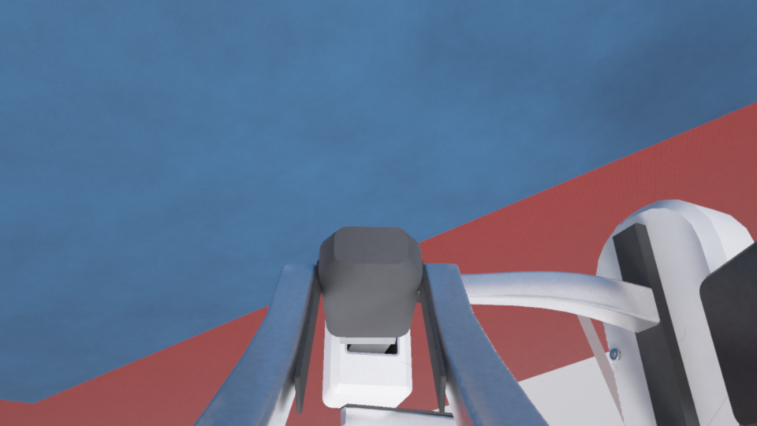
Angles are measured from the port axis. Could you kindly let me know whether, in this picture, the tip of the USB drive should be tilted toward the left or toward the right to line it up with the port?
The tip should be tilted toward the left.

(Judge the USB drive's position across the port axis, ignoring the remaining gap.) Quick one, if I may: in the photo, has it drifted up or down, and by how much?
Down, 3.5 mm

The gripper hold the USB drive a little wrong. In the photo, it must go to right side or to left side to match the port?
Right side

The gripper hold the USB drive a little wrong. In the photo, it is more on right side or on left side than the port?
Left side
